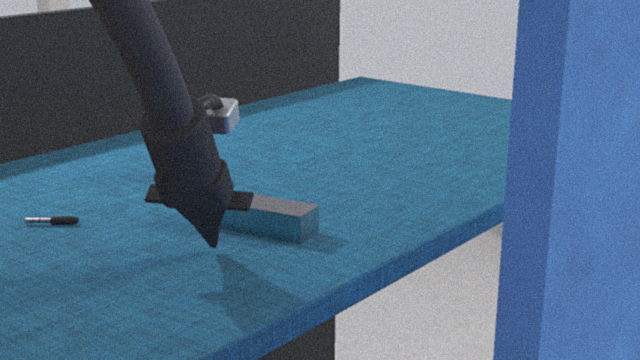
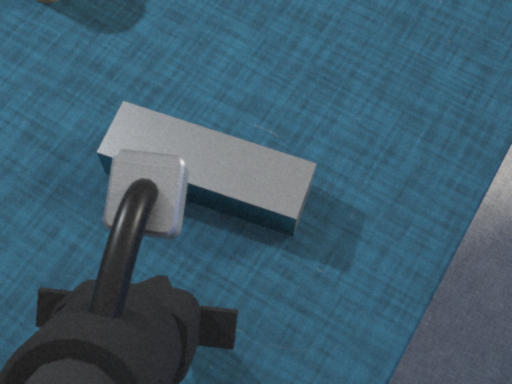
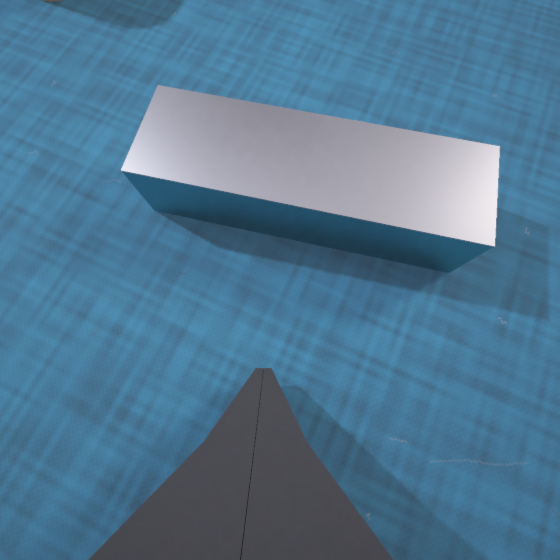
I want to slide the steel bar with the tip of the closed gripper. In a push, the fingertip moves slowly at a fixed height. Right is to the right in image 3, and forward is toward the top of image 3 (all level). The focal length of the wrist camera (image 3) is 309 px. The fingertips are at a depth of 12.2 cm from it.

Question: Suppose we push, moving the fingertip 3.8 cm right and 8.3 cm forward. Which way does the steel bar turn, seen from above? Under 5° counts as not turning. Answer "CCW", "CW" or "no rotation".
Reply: CCW

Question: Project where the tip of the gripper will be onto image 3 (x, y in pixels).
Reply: (347, 190)

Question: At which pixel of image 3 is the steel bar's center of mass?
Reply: (307, 182)

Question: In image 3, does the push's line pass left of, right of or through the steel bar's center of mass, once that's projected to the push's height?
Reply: Right of it

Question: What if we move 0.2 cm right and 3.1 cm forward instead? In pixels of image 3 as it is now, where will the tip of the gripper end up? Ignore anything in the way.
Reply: (269, 299)

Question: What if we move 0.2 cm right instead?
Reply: (268, 376)

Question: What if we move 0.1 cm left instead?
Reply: (261, 376)

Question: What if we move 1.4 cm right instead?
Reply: (300, 376)
